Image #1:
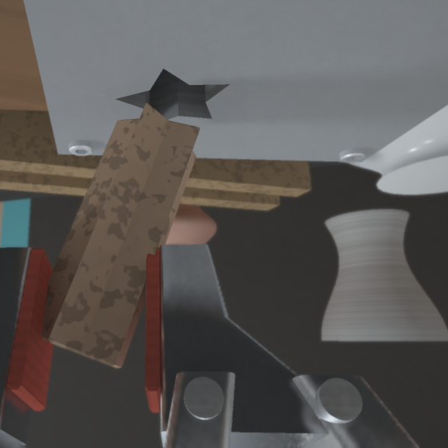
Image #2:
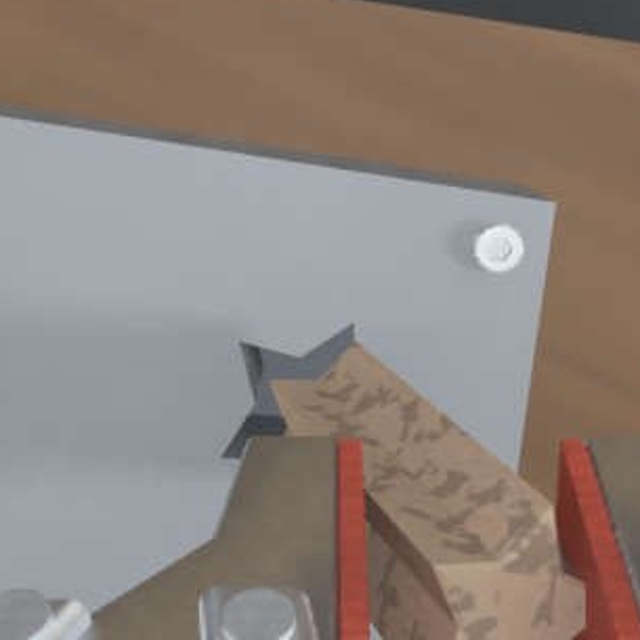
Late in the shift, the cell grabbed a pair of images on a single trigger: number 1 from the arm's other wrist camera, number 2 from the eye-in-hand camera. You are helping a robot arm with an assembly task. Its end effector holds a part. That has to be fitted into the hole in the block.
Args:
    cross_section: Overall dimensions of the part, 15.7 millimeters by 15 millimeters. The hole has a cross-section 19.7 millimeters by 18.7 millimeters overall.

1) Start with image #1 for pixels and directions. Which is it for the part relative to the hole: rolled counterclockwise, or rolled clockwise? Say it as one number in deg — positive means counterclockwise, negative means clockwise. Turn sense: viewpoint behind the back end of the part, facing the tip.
9
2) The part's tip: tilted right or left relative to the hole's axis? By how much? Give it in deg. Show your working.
Tip at [162, 130]
30 mm back along its center line: [99, 291]
If it were straight, that would be at [165, 305]
The difference has a component of 64.4 px left
At about 6.37 px/mm, that's 64.4 / 6.37 = 10.1 mm
Its back end leans asin(10.1 / 30) = 20° that way, so its tip points right
=> right, 20°
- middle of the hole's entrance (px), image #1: [173, 101]
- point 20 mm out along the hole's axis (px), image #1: [176, 210]
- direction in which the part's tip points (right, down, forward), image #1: [0.34, -0.89, 0.30]
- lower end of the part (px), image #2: [329, 419]
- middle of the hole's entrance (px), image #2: [308, 412]
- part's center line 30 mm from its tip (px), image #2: [460, 558]
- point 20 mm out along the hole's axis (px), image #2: [305, 473]
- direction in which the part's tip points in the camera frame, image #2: [-0.34, -0.04, 0.94]
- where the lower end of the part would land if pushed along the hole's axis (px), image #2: [329, 405]
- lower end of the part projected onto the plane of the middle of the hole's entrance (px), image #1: [161, 103]
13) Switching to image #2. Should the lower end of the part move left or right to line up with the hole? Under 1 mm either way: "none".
left
